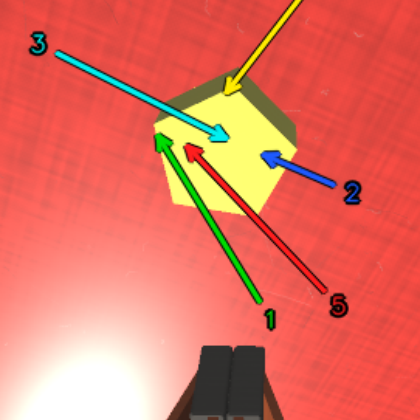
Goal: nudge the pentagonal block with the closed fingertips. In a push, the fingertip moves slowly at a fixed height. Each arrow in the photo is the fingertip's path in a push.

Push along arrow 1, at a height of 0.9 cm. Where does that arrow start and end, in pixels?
From (259, 301) to (158, 136)

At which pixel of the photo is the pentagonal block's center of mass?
(225, 145)

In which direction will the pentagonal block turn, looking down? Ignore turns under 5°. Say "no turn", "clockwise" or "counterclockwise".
clockwise
